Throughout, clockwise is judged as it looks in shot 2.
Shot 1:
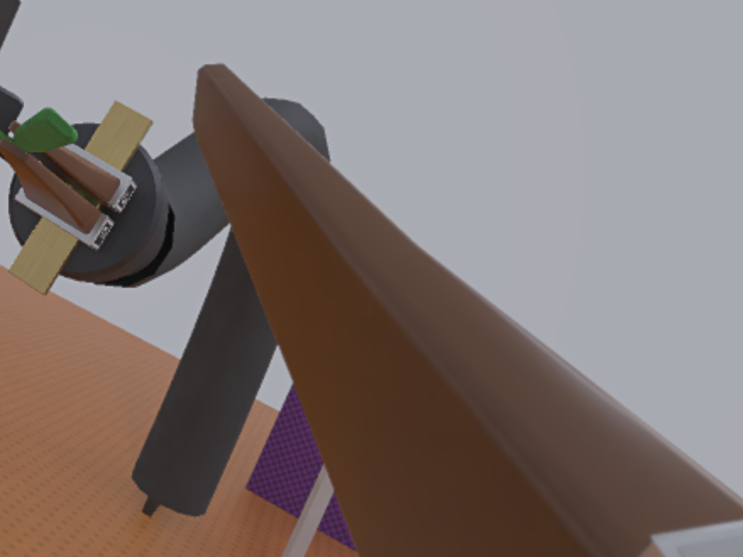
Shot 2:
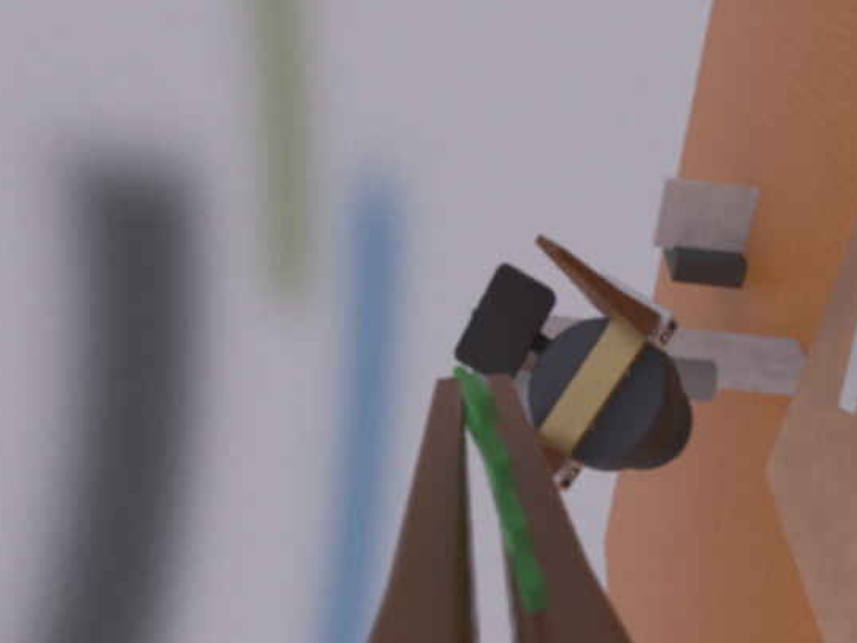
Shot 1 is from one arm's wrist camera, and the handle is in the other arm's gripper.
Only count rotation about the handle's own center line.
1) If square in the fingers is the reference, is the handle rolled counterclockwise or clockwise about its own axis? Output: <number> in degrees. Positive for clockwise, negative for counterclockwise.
-10.4
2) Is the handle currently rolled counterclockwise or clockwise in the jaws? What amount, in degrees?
counterclockwise, 10.4°
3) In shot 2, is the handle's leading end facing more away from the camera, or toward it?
away
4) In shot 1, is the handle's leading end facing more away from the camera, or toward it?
toward
